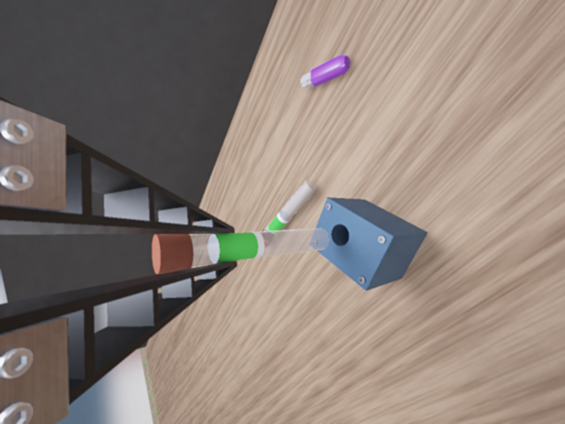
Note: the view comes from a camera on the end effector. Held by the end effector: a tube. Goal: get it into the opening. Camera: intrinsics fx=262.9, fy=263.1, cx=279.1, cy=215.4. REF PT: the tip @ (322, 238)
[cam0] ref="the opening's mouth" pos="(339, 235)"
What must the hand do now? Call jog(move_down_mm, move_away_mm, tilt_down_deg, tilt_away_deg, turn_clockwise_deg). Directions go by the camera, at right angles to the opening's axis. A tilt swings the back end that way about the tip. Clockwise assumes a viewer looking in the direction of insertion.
jog(-1.4, -4.0, 0, -4, 0)
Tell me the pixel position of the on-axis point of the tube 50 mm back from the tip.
(262, 244)
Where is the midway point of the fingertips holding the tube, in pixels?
(232, 247)
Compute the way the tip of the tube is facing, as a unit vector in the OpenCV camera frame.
[0.81, -0.01, 0.59]
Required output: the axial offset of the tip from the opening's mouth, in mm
15.2 mm
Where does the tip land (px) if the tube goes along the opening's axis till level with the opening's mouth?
(335, 237)
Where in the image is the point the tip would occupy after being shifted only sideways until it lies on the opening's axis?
(326, 236)
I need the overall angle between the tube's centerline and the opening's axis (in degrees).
3.8 degrees
